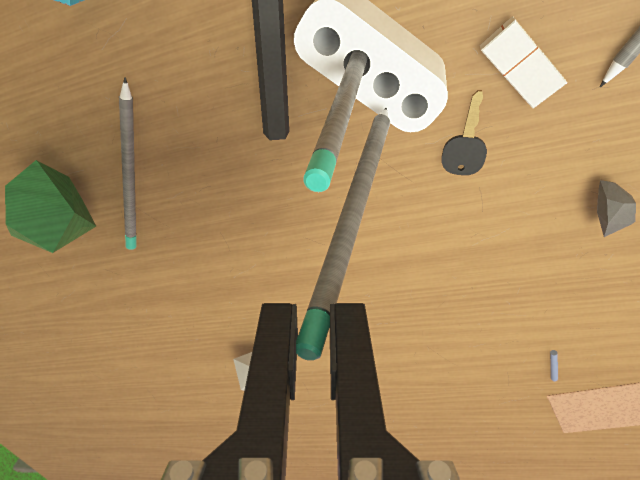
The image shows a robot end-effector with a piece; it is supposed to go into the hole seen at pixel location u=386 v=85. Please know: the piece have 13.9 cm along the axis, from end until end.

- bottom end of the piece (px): (386, 108)
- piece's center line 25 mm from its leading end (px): (377, 136)
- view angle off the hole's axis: 20.4°
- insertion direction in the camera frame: [0.17, -0.62, 0.77]
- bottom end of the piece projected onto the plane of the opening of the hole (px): (386, 106)
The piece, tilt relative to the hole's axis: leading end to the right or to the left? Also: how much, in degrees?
right, 4.4°
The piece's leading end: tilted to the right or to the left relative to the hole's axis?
right
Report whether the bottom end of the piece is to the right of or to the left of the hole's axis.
right
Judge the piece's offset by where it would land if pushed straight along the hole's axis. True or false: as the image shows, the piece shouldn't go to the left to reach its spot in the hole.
False
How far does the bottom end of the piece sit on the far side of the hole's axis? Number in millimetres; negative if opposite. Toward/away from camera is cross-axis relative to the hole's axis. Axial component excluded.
10.3
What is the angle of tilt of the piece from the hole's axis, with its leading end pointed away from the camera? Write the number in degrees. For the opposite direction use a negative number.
-6.5
